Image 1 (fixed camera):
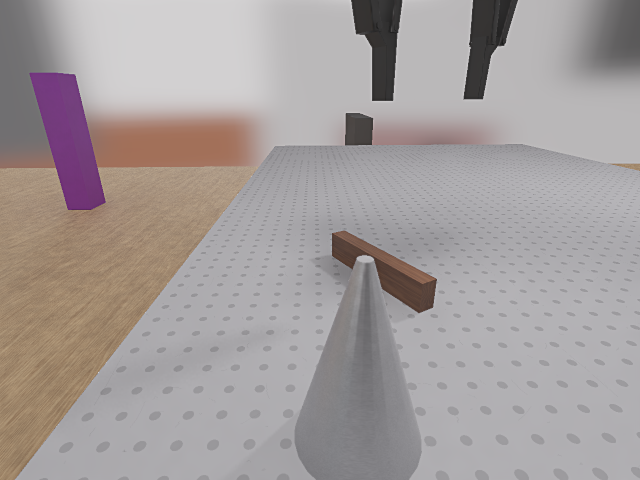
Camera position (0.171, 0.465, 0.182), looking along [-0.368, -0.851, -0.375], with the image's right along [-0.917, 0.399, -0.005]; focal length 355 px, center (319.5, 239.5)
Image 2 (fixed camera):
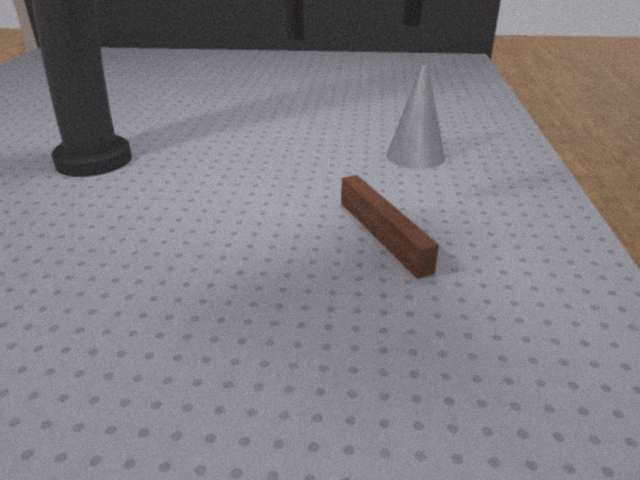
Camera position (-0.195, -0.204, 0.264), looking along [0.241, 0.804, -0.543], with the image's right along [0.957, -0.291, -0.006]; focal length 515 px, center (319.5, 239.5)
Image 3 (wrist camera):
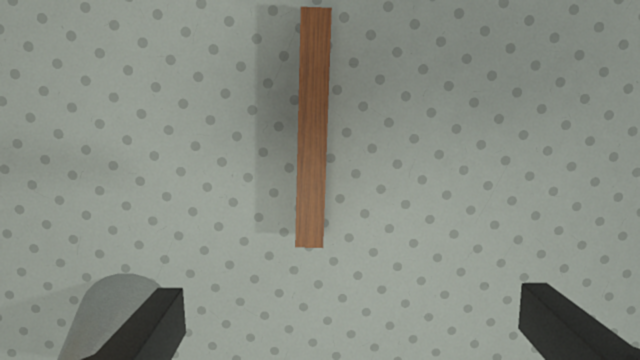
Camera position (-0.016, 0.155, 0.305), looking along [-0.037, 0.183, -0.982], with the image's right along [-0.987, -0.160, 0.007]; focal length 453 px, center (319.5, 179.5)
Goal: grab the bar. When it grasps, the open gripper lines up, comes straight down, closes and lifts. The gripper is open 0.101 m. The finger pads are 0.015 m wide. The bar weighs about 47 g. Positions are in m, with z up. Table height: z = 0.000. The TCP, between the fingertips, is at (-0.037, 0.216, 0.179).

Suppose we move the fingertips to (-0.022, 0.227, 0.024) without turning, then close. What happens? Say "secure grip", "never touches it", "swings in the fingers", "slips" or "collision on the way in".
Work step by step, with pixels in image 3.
Open fingertips: (229, 210) and (386, 208)
Their height above the table: 0.024 m
Way in: clear.
The fingers overlap it by 0.006 m from their tips.
Width at the pads: 0.018 m
Once gripped, the pads press on it head-on.
Weight: about 47 g
Center of mass: (312, 131), 0.049 m horizontally from the middle of where it's gripped
The pads can hold that.
Answer: secure grip

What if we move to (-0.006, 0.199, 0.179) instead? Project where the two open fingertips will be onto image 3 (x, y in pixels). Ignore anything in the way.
(85, 244) and (430, 240)

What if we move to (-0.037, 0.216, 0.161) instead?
(199, 286) and (496, 282)
